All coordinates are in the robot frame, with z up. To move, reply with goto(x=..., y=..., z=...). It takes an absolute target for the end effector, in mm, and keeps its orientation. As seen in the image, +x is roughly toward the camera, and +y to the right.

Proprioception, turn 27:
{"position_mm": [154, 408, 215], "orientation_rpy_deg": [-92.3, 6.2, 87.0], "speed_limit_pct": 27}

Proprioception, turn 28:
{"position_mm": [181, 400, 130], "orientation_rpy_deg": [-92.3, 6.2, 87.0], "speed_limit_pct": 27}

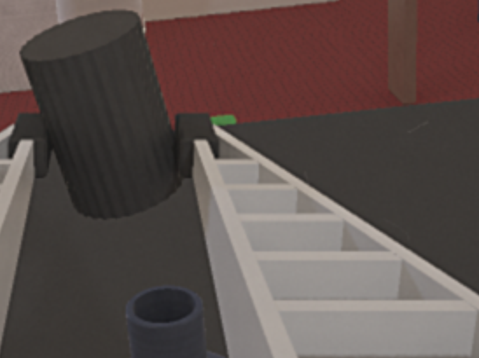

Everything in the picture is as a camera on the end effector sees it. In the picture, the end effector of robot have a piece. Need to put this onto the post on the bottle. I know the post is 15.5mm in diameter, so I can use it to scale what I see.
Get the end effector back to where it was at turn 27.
goto(x=154, y=408, z=215)
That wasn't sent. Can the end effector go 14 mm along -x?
goto(x=167, y=400, z=130)
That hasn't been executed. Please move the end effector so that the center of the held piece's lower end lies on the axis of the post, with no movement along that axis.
goto(x=181, y=404, z=130)
